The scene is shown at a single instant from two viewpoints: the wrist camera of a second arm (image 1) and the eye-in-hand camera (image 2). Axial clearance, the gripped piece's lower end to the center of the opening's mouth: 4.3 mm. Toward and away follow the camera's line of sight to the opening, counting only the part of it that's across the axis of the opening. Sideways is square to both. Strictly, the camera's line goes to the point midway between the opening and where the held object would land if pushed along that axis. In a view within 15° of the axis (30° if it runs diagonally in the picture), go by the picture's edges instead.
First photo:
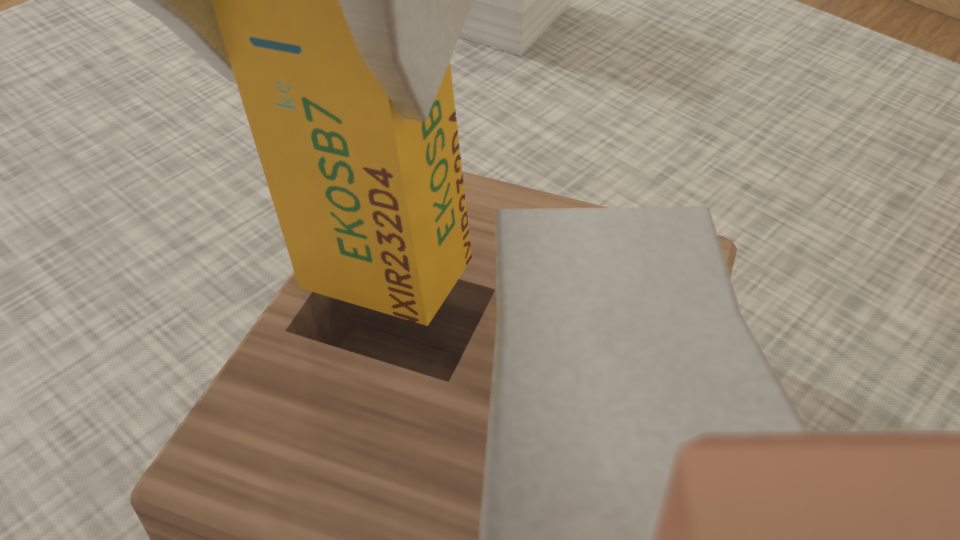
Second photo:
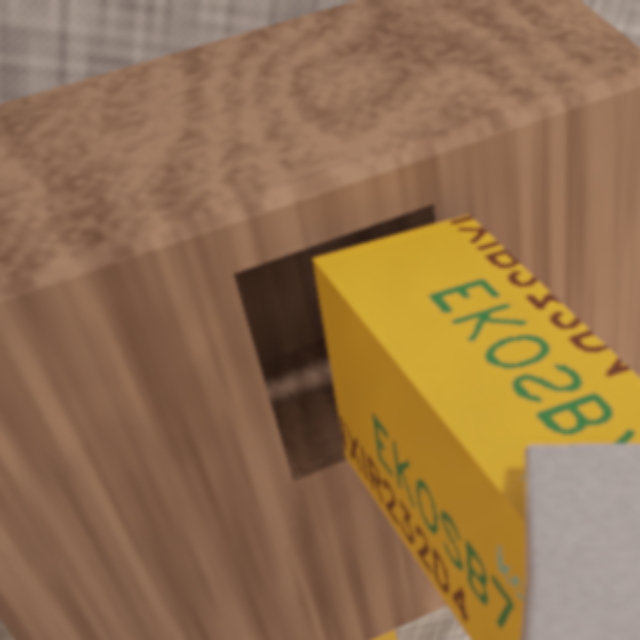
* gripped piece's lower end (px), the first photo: (386, 274)
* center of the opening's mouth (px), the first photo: (392, 309)
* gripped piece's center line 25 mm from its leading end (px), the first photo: (364, 166)
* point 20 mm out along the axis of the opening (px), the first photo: (385, 230)
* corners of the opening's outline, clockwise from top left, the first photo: (344, 246), (495, 289), (448, 382), (284, 331)
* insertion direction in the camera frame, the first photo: [-0.01, 0.70, 0.72]
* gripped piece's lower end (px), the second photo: (403, 341)
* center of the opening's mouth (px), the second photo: (358, 353)
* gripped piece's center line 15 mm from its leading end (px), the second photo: (460, 411)
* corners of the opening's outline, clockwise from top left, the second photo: (233, 273), (434, 203), (455, 415), (293, 481)
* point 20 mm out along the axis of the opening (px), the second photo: (432, 458)
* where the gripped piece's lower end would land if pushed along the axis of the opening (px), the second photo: (387, 321)
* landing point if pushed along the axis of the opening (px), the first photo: (387, 289)
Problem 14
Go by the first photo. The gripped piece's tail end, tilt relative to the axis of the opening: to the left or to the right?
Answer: left
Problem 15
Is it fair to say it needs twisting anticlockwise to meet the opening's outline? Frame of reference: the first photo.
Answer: Yes
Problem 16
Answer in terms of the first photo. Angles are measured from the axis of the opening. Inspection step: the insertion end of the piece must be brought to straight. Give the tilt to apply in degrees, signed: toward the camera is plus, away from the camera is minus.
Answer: -2°
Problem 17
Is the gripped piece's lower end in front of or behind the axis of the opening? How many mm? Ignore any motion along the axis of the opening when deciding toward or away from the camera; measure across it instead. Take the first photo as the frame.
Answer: 5.2 mm behind
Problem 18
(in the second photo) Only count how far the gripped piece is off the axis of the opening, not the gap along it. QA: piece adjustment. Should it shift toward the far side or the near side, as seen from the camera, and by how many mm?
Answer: Far side, 1.3 mm
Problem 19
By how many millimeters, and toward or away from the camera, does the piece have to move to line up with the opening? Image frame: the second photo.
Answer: 1.3 mm away from the camera.
